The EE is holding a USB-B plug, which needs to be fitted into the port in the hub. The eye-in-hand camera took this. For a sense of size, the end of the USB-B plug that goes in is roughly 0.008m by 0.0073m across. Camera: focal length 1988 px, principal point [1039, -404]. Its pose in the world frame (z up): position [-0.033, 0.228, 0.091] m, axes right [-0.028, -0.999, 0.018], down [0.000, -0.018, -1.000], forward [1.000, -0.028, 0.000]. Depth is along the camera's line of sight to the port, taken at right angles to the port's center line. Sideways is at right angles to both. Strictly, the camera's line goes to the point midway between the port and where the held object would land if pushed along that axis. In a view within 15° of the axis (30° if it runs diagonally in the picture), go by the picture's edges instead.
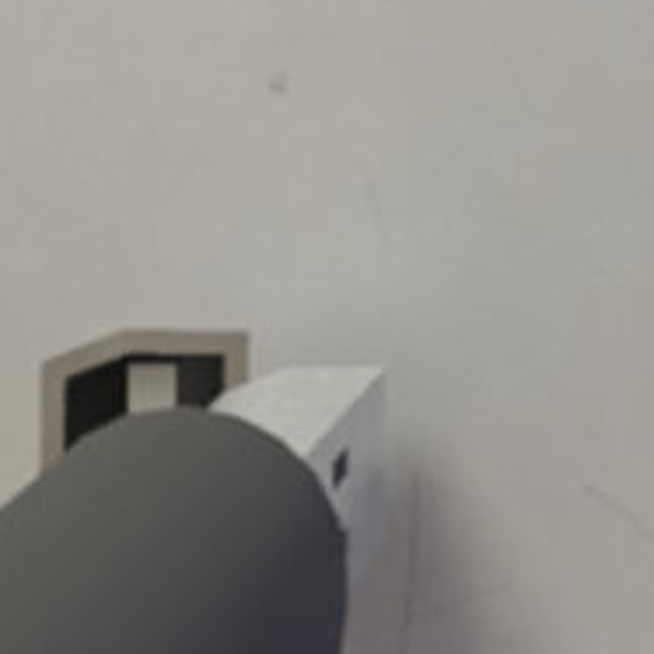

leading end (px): [307, 451]
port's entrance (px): [143, 439]
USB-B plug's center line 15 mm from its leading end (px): [155, 619]
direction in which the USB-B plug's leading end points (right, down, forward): [0.02, 0.00, 1.00]
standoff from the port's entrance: 2.7 mm
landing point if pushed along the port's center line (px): [328, 427]
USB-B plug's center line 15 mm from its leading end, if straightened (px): [164, 619]
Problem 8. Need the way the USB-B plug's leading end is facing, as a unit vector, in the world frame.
[1.00, -0.05, 0.00]
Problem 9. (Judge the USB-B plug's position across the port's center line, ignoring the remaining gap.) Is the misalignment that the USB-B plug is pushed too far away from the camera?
No
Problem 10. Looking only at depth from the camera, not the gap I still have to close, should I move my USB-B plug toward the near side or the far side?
Toward the far side.
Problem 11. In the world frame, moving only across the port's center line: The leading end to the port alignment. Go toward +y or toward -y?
+y
